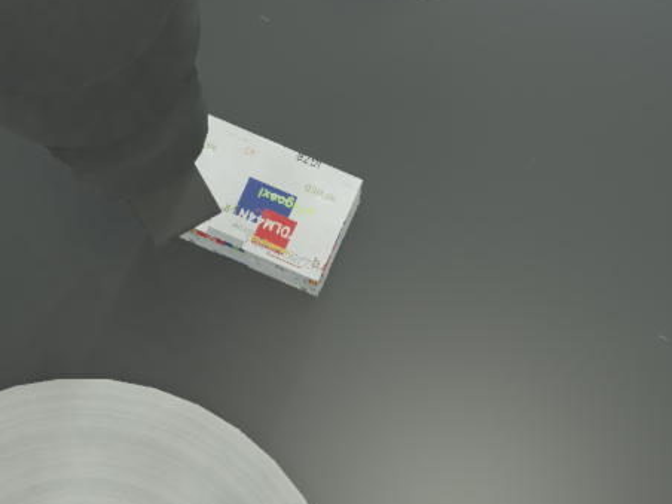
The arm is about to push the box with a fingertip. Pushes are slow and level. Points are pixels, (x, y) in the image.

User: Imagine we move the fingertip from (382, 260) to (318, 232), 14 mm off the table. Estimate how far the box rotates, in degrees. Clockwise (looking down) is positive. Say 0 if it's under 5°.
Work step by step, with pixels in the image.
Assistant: In the image, it goes mostly left.
The center of mass is at (255, 204). Projected to the push's height, it's at (256, 208).
The push's line passes through the center of mass.
Pushing left, through the center of mass, slides it with almost no turn.
Answer: 0
